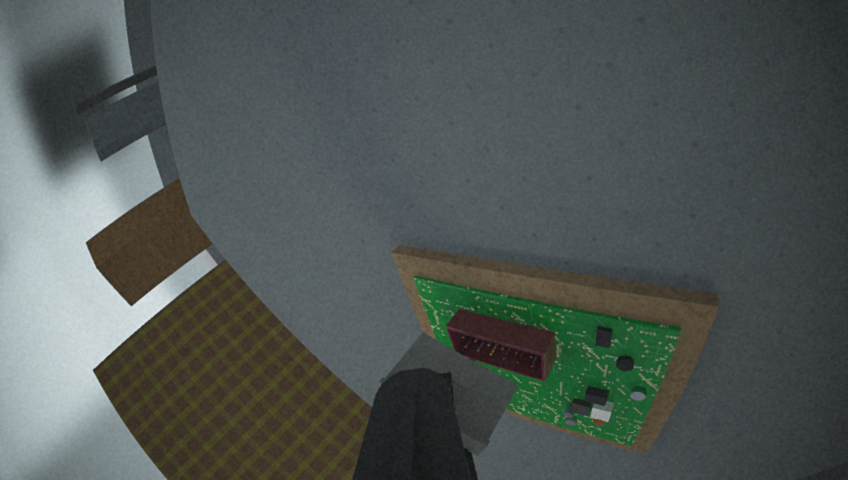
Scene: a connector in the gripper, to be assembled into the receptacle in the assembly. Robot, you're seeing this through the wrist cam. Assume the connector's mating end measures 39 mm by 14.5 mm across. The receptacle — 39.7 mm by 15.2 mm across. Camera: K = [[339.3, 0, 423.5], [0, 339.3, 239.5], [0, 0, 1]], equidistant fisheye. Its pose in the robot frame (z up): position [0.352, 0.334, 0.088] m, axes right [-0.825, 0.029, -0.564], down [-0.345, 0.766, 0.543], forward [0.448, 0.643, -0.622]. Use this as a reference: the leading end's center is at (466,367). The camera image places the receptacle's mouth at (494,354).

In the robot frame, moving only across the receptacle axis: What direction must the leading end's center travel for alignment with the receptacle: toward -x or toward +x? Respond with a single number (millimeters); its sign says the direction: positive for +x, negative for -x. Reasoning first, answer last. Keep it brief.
Move to the right ≈ 6.4 mm, along [-0.98, 0.18, 0.00]
Move further from the camera ≈ 3.0 mm, along [0.18, 0.98, 0.00]
x: 6.4 × -0.98 + 3.0 × 0.18 = -5.7 mm
Answer: -5.7

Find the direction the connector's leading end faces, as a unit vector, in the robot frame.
[0.02, 0.02, -1.00]

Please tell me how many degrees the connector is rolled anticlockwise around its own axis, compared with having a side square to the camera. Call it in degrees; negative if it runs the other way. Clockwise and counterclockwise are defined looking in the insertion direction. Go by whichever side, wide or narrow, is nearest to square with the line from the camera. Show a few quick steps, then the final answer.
Across its leading end, its midline runs from (421,341) to (512,392)
Square to the camera, that would run from (422,339) to (511,394)
So it's rolled about 6° anticlockwise
Answer: 6

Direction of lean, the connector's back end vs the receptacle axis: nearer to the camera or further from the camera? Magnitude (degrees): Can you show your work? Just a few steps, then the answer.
If it were straight, the connector would be seen about 64° from end-on
It's seen about 62° from end-on
Its back end leans 64 - 62 = 2° nearer to the camera, so its leading end points further from the camera
Answer: 2° nearer

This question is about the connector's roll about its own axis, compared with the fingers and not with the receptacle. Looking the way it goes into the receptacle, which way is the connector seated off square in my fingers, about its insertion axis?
Clockwise

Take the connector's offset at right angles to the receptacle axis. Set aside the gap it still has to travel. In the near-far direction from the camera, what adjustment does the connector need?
Move it farther from the camera.

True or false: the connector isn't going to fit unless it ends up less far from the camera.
False

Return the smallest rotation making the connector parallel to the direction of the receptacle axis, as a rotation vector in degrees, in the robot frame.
[-1, 1, 0]

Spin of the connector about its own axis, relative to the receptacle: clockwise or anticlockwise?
clockwise

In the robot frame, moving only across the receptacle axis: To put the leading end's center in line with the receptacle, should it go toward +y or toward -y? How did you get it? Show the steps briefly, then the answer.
Move to the right ≈ 6.4 mm, along [-0.98, 0.18, 0.00]
Move further from the camera ≈ 3.0 mm, along [0.18, 0.98, 0.00]
y: 6.4 × 0.18 + 3.0 × 0.98 = 4.1 mm
Answer: +y

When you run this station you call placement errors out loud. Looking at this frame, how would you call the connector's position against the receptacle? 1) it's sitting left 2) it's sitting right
1

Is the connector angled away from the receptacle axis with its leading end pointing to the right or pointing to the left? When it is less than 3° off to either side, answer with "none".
none

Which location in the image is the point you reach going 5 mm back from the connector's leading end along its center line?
(459,377)

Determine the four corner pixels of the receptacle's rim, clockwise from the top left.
(448,329), (541,355), (542,379), (456,352)

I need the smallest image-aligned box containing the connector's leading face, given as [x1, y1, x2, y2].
[420, 331, 518, 399]

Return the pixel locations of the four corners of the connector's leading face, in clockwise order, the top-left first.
(422,331), (518,384), (507,399), (420,351)

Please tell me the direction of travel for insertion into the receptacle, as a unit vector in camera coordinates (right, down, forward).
[0.56, -0.54, 0.62]

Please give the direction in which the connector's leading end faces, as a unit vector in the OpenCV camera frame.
[0.54, -0.53, 0.65]

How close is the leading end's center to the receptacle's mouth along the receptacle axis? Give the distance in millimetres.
12.7 mm

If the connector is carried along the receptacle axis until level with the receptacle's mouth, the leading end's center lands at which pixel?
(482,342)

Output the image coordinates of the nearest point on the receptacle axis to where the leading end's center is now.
(478,379)

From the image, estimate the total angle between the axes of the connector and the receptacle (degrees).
2
